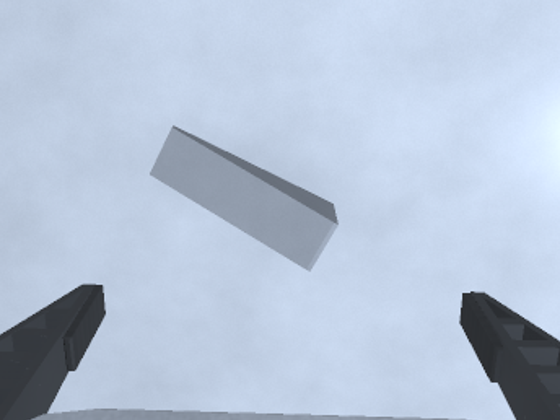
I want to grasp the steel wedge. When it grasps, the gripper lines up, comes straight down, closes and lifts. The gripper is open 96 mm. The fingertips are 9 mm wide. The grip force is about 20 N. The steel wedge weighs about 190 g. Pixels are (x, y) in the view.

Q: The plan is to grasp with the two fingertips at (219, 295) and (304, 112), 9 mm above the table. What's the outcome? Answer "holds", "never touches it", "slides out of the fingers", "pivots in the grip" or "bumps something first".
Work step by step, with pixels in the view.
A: Way in: clear.
The fingers overlap it by 6 mm from their tips.
Width at the pads: 24 mm
Once gripped, the pads press on it head-on.
Weight: about 190 g
Center of mass: (261, 204), 0 mm horizontally from the middle of where it's gripped
The pads can hold that.
Answer: holds
